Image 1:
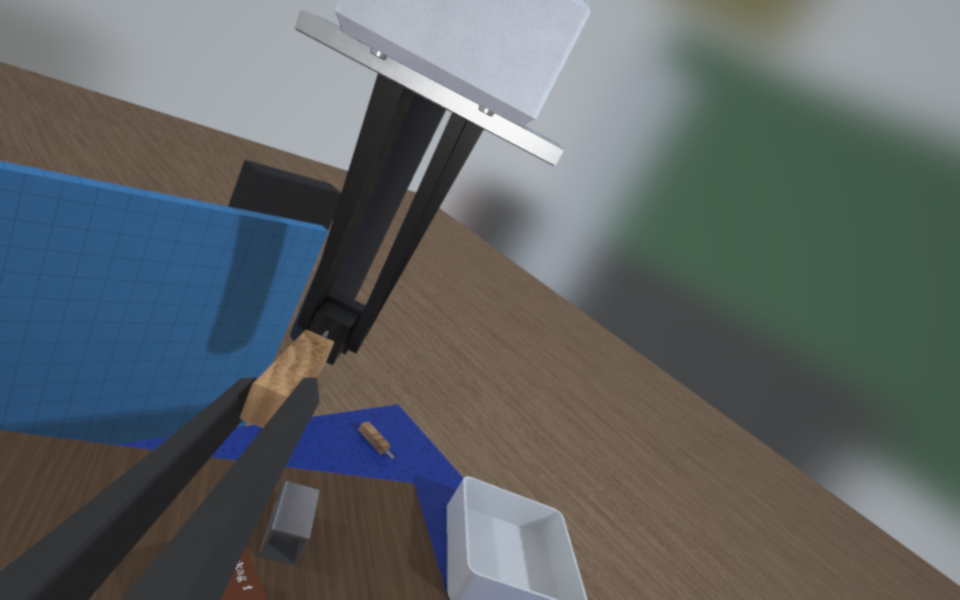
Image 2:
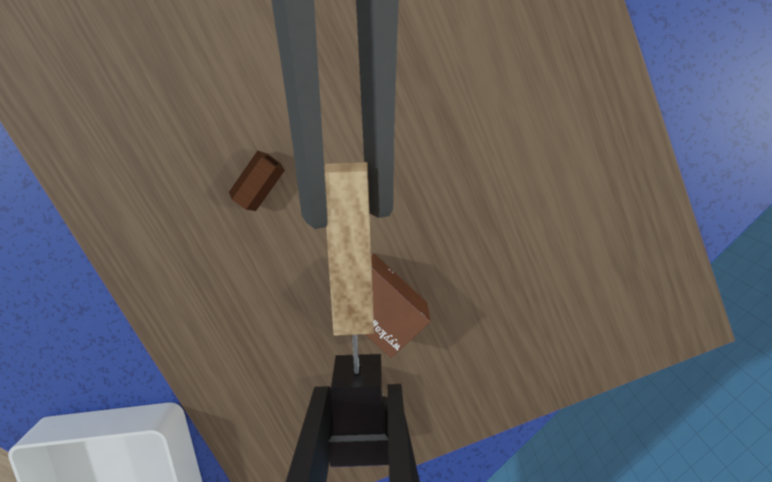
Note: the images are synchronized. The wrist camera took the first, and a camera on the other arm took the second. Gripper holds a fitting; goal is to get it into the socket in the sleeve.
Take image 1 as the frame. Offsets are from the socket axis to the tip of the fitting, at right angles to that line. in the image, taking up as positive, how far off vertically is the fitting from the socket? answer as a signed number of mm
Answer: +1.5 mm
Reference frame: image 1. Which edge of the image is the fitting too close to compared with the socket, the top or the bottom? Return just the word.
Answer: top
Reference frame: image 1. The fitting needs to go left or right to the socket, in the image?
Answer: Left
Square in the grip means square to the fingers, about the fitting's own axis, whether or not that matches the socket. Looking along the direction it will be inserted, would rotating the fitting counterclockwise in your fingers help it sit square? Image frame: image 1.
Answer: Yes
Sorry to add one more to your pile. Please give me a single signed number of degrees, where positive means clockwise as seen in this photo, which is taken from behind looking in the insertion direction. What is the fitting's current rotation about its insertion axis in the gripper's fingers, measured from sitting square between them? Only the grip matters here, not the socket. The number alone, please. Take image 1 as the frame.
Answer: 26
